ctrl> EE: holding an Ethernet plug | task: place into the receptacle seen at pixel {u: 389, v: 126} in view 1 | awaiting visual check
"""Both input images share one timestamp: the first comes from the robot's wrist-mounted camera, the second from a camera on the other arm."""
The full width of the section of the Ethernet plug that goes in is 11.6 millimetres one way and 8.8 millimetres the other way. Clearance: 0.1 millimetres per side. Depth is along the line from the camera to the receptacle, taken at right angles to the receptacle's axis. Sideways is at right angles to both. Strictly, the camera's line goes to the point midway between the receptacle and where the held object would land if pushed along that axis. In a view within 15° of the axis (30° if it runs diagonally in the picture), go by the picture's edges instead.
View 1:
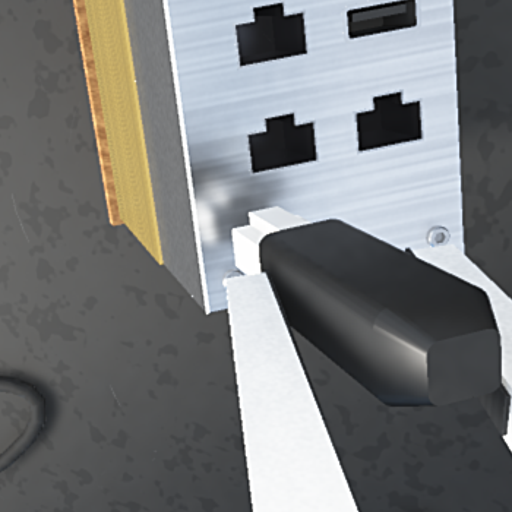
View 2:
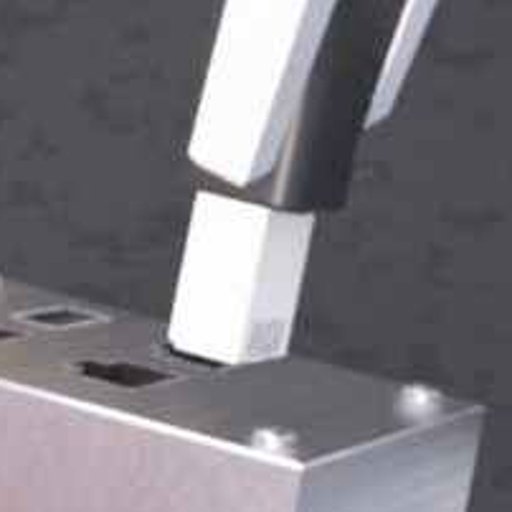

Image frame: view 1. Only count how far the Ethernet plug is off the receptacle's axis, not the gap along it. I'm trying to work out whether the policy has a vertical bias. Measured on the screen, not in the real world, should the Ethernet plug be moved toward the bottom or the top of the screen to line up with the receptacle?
Top
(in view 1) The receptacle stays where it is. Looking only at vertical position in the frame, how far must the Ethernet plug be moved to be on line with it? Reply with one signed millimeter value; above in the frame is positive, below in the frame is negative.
+25.9 mm
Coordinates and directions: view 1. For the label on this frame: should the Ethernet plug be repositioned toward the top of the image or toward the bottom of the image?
Top
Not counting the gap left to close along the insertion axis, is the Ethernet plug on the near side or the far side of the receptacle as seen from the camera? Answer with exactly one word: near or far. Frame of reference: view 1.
near
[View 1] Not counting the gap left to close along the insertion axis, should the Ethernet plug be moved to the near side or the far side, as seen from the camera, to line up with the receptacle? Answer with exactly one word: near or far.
far
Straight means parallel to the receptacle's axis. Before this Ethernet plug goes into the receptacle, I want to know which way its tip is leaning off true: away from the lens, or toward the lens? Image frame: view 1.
Toward the lens
